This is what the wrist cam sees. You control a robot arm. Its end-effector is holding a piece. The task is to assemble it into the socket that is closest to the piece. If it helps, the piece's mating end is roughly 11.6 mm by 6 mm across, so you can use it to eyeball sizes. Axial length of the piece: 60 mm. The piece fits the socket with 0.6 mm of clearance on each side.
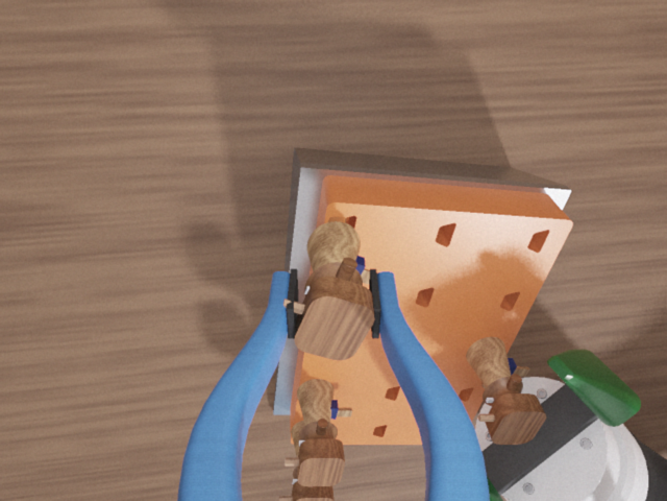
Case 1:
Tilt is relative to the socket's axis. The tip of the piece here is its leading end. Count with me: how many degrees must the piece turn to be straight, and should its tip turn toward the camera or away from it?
2 degrees, toward the camera.

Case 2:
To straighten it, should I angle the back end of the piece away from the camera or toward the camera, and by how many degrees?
Away from the camera, 2 degrees

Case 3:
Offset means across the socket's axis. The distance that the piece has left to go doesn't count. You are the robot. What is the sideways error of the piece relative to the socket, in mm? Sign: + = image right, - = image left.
-5.0 mm

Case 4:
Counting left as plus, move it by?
-5.0 mm

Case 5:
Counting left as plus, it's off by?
5.0 mm

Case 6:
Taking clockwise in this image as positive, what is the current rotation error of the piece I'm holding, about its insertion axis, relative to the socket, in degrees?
+13°

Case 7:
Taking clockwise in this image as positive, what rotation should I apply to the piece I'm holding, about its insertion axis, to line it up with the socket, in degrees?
-13°

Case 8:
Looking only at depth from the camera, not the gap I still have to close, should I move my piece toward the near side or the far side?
Toward the far side.

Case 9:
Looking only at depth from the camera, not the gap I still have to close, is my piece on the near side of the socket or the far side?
It's on the near side.

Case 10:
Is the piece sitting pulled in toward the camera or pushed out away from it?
Pulled in toward the camera, 2.6 mm.

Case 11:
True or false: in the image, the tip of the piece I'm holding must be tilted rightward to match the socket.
False
